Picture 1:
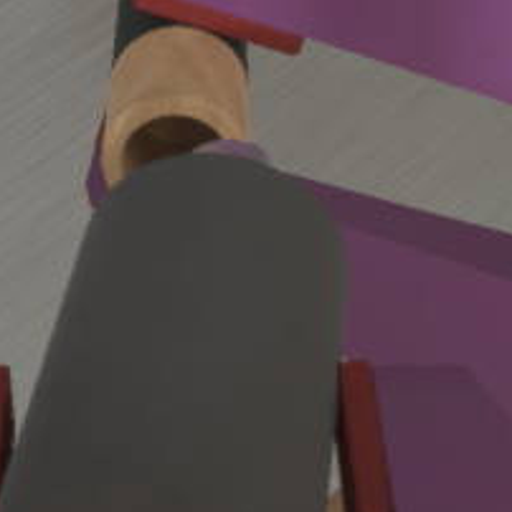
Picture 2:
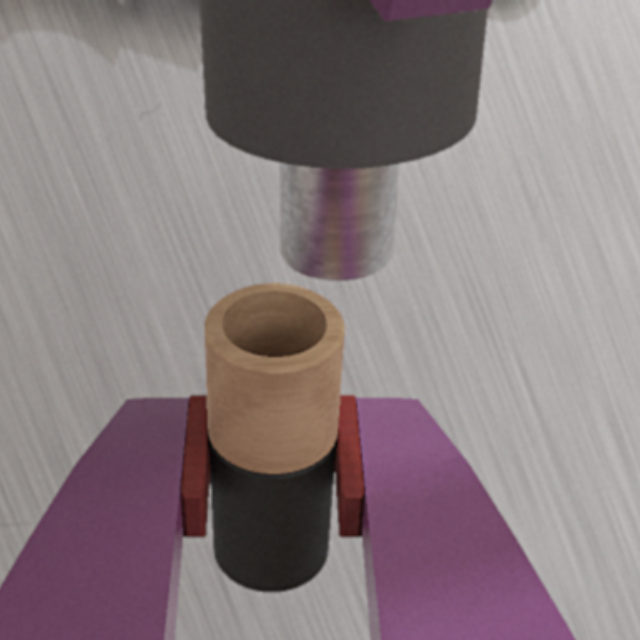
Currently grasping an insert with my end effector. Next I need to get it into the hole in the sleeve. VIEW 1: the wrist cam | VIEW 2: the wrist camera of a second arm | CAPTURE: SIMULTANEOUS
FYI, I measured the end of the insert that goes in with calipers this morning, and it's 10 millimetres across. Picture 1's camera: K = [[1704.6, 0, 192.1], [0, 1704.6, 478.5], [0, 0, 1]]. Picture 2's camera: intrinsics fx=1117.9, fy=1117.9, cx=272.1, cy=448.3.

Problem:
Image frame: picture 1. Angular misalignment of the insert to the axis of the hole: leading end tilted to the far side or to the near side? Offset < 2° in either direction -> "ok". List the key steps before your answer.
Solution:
Leading end at (232, 188)
30 mm back along its center line: (187, 400)
If it were straight, that would be at (233, 403)
The difference has a component of 0.5 px to the near side
At about 10.76 px/mm, that's 0.5 / 10.76 = 0.0 mm
Its tail end leans asin(0.0 / 30) = 0° that way
So: ok
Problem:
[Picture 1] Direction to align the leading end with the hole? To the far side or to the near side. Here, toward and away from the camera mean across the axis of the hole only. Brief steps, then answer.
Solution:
Picture 1: leading end at (232, 188), hole at (175, 164)
Picture 2: leading end at (336, 253), hole at (274, 323)
Let g be the gap along the axis, d the offset away from picture 1's camera, and s the offset to the right in picture 1
s ≈ 5.1 mm
In picture 1 it looks 1.8 mm out along the axis: 0.51 g + 0.86 d - 0.03 s = 1.8
In picture 2 it looks 6.2 mm out along the axis: 0.78 g - 0.16 d - 0.61 s = 6.2
Solving: g = 11.1 mm, d = -4.3 mm
So: Far side
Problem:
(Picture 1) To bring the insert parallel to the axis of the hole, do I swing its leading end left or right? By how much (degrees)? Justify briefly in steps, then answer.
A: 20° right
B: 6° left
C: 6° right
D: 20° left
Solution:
Leading end at (232, 188)
30 mm back along its center line: (187, 400)
If it were straight, that would be at (233, 403)
The difference has a component of 45.4 px left
At about 13.68 px/mm, that's 45.4 / 13.68 = 3.3 mm
Its tail end leans asin(3.3 / 30) = 6° that way, so its leading end points right
So: B
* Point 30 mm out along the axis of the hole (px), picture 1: (166, 357)
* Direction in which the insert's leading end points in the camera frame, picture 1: [0.13, -0.65, 0.75]
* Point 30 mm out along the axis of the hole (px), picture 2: (279, 23)
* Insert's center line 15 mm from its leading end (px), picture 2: (340, 86)
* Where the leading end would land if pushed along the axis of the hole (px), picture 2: (330, 349)
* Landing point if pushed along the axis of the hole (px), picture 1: (231, 124)
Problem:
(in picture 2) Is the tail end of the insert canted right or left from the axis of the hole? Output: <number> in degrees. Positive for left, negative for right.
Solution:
2
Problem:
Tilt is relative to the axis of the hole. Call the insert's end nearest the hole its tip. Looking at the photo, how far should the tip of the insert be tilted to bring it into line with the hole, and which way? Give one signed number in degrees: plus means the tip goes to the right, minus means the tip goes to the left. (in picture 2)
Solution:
-2°
